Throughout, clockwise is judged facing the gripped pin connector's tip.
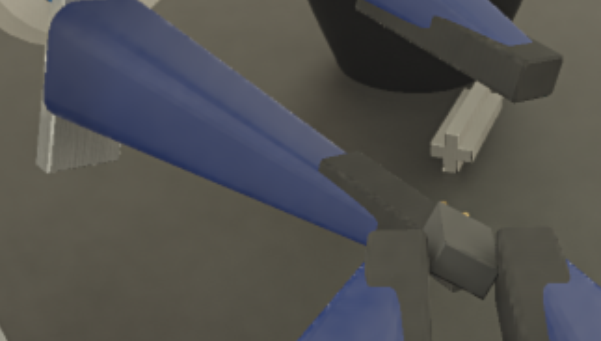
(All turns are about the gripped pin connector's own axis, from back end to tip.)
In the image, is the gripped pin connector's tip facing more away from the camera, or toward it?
Away
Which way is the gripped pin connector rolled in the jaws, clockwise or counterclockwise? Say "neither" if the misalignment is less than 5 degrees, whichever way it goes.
Counterclockwise
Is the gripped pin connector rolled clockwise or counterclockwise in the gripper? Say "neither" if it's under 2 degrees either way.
Counterclockwise
